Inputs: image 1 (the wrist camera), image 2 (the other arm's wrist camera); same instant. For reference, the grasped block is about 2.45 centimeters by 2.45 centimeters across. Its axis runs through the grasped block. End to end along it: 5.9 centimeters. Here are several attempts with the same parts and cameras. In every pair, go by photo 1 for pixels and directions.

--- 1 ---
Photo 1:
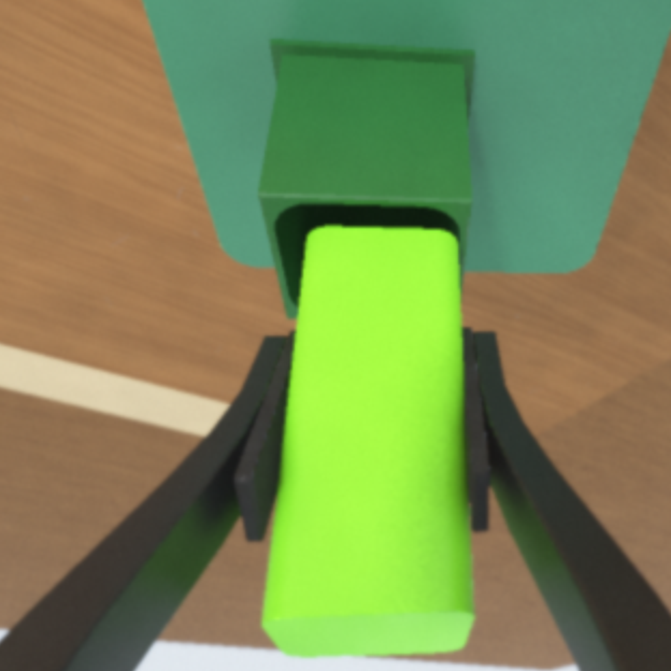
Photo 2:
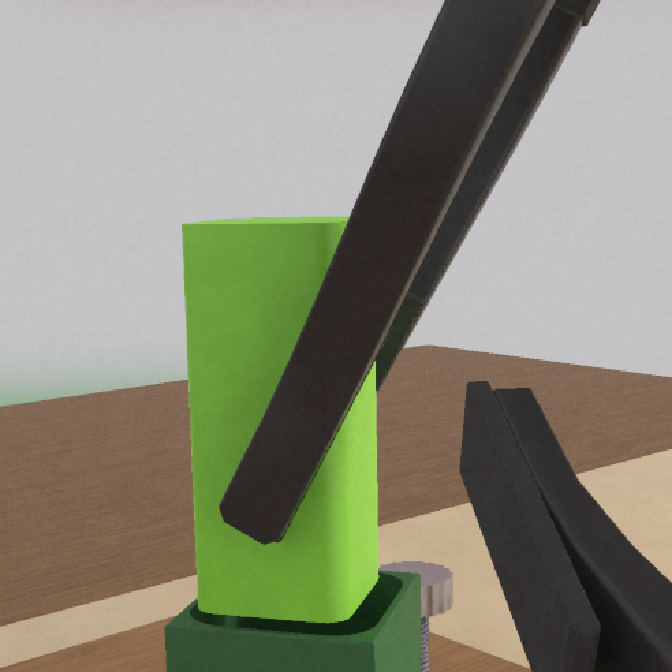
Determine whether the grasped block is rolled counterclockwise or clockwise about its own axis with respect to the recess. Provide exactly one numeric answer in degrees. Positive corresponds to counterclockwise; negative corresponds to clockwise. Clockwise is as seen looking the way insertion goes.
0
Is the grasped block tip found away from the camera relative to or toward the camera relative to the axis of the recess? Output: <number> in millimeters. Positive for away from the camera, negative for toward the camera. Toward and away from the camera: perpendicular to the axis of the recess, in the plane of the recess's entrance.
0.5
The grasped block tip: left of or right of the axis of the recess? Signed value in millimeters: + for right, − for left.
2.4
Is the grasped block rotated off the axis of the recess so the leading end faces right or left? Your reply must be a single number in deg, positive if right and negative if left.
0
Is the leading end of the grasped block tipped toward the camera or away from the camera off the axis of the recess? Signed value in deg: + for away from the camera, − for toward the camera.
0
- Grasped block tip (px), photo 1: [384, 276]
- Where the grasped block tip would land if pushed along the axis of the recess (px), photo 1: [384, 269]
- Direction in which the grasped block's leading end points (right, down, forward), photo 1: [-0.06, -0.83, 0.56]

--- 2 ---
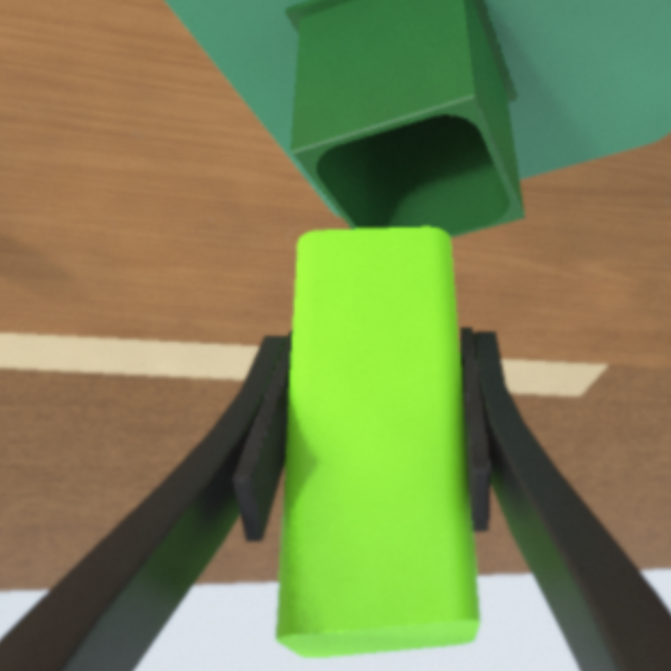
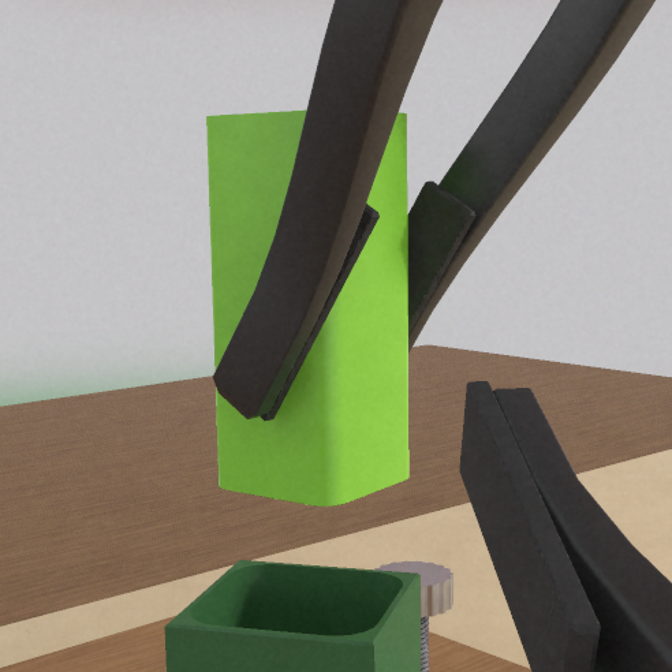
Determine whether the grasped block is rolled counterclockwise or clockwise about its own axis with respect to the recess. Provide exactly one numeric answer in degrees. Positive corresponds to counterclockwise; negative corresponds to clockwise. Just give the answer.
-20
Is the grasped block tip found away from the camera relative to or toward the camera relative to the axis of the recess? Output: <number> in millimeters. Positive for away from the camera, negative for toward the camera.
2.2
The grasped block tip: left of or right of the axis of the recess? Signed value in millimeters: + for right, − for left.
-7.2
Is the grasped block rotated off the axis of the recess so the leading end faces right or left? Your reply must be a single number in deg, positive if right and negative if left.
0
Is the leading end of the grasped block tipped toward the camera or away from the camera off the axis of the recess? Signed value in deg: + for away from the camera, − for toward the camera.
0
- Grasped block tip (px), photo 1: [379, 273]
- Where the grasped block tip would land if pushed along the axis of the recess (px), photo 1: [378, 197]
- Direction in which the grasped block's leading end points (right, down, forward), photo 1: [-0.09, -0.86, 0.50]

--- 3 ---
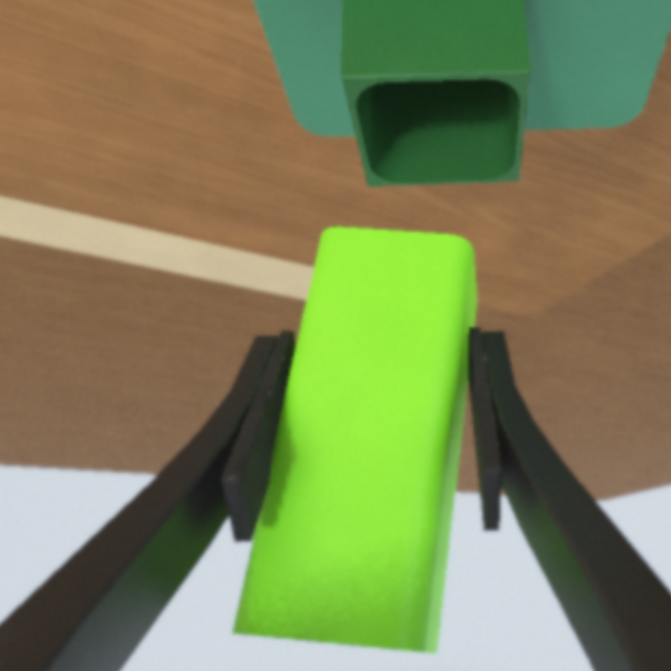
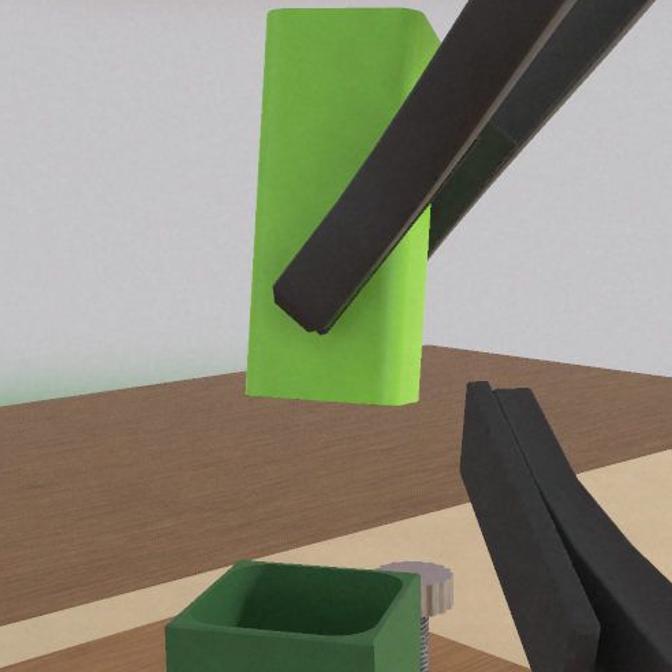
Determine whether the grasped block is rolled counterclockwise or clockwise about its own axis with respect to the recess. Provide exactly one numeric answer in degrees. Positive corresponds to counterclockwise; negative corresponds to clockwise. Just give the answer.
2
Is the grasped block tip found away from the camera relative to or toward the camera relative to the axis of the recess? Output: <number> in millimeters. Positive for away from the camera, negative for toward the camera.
-4.1
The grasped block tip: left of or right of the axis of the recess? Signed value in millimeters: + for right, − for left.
-7.3
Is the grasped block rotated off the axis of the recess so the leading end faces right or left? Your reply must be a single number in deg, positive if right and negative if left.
9
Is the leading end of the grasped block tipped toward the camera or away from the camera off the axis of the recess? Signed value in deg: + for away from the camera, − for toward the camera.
2
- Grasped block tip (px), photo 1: [404, 270]
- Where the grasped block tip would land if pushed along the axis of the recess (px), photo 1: [402, 122]
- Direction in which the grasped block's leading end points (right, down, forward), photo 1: [0.09, -0.90, 0.42]

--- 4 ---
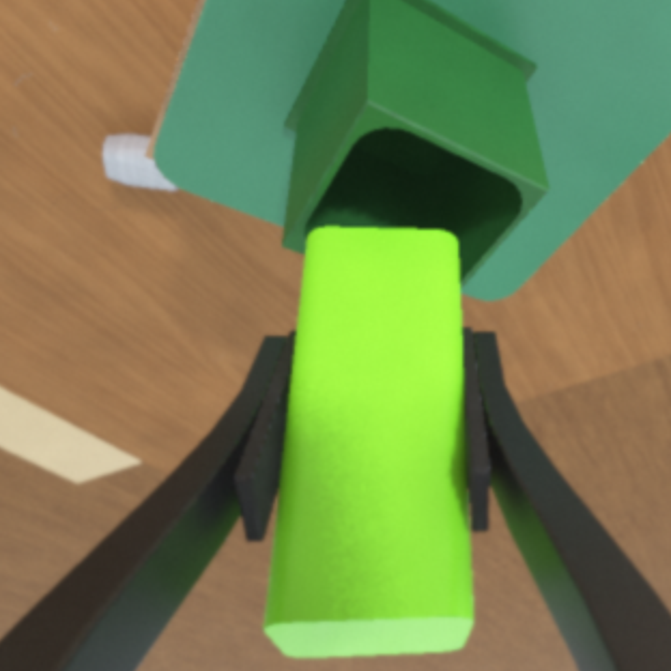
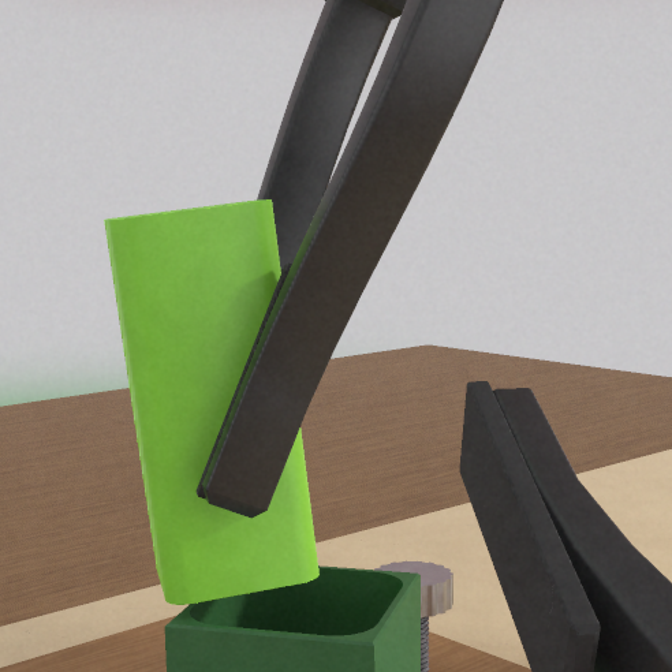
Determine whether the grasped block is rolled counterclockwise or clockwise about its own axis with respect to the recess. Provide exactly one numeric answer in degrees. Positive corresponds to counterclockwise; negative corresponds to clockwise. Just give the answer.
28
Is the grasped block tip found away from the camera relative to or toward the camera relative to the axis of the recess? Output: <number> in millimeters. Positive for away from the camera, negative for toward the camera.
9.6
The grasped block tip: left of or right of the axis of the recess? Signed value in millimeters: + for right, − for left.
-5.0
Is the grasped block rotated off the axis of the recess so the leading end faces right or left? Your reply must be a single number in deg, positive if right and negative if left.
2
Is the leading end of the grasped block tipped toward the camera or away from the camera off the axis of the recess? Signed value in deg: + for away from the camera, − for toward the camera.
-6
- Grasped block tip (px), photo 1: [384, 275]
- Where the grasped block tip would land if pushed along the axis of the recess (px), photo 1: [384, 260]
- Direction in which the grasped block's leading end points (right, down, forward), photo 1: [-0.06, -0.84, 0.54]

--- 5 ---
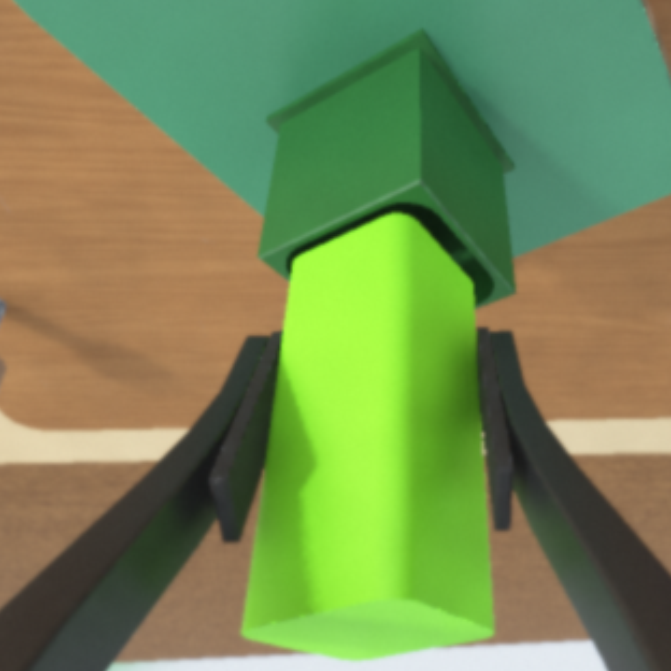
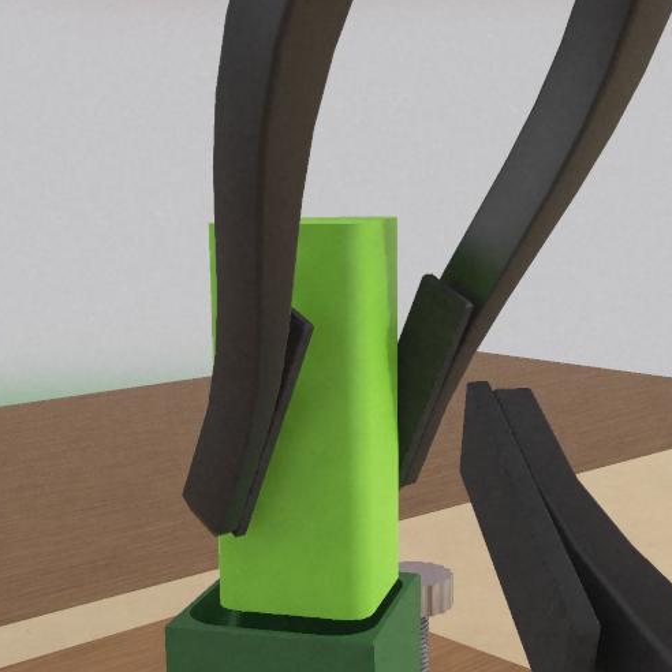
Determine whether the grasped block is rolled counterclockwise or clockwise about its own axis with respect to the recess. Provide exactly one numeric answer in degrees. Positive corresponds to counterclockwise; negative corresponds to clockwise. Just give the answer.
0
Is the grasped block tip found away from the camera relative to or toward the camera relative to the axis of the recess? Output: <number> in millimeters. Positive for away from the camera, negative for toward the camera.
-1.7
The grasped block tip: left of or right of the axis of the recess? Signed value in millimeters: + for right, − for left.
-1.3
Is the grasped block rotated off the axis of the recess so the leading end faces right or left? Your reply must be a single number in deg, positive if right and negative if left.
0
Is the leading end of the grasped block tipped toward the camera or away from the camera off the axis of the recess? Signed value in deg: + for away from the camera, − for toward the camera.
0
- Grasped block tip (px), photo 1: [385, 277]
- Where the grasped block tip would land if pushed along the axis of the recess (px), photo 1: [386, 271]
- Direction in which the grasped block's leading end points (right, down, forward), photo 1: [-0.06, -0.81, 0.58]
